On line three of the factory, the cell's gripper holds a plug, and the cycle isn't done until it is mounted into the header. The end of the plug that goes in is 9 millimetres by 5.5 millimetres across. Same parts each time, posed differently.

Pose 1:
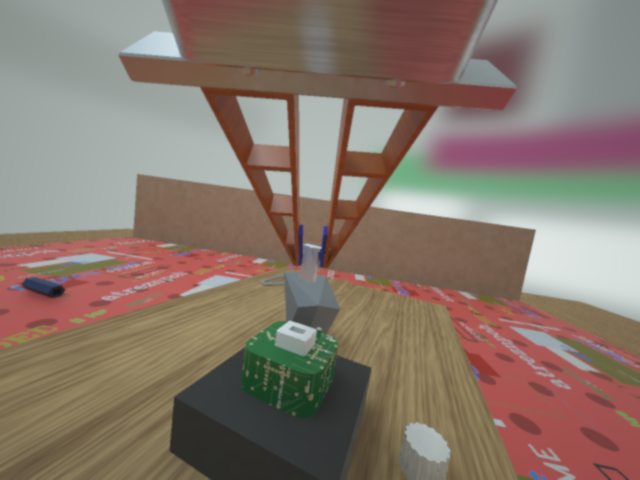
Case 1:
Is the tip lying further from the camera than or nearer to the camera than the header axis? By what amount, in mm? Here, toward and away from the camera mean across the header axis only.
nearer, 1 mm

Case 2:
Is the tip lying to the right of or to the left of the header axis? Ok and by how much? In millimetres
right, 2 mm

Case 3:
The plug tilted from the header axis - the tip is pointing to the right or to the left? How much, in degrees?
left, 2°

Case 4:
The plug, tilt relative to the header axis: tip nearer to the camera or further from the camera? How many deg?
further, 1°
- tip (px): [307, 280]
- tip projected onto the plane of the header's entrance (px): [300, 330]

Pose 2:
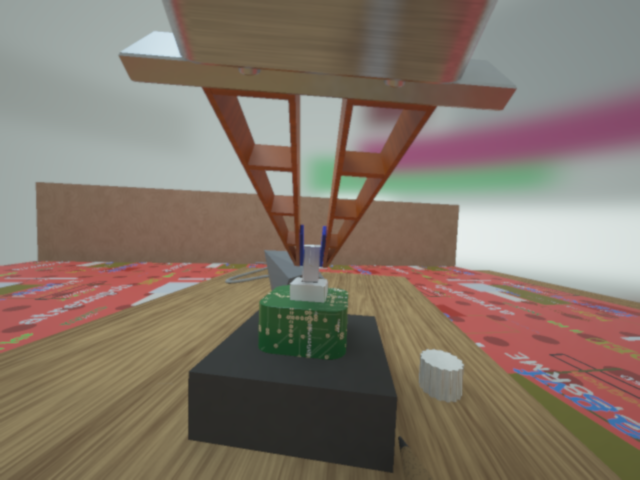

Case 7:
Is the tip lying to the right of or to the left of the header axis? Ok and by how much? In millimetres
0 mm

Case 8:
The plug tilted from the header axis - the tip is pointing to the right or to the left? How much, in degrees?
left, 2°

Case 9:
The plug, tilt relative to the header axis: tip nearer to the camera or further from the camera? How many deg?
further, 1°
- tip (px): [310, 280]
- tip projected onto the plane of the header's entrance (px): [310, 281]
